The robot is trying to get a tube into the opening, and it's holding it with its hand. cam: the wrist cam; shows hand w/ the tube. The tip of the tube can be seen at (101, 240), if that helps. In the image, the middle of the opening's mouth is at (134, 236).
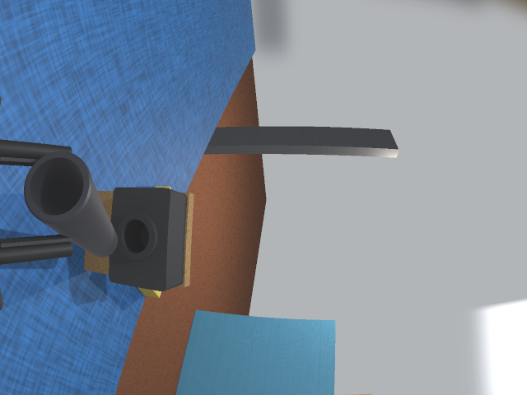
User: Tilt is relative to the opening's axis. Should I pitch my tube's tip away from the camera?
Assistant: No.

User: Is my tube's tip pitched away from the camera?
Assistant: Yes.

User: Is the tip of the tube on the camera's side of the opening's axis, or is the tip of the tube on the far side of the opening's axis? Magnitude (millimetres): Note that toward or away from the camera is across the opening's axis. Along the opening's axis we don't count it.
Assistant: 15.5 mm to the far side

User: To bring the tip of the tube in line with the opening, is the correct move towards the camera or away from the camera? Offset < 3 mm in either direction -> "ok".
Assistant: towards

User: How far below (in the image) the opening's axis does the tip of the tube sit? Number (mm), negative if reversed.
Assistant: 2.7

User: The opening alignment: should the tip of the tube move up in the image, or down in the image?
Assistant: up

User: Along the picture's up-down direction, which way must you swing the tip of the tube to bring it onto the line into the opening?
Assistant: Upward

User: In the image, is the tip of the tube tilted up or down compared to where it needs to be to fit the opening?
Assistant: down

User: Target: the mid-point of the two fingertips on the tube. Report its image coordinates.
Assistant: (65, 201)

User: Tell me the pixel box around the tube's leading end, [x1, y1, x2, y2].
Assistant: [85, 223, 117, 257]

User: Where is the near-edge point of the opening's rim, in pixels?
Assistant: (149, 236)

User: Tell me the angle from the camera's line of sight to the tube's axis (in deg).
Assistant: 11

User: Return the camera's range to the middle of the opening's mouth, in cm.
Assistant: 18.3 cm

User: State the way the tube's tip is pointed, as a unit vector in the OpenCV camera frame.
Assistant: [-0.41, 0.28, 0.87]

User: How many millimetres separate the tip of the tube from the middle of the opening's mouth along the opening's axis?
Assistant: 14.8 mm

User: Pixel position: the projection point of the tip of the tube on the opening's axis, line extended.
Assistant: (121, 236)

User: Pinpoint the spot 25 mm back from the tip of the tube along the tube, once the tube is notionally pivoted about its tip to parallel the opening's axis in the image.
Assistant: (73, 239)

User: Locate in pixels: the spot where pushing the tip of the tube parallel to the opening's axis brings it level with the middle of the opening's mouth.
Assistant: (115, 240)
